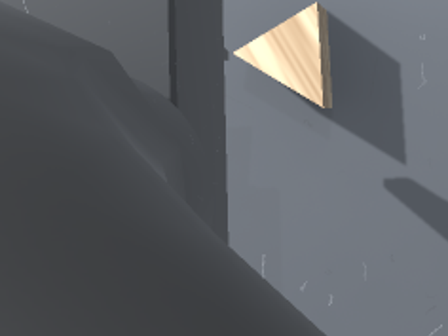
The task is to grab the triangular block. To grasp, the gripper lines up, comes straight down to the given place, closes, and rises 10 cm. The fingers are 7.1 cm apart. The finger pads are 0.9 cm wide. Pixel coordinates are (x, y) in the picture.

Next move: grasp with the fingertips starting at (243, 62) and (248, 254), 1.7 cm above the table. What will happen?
A finger hits the triangular block on the way in.
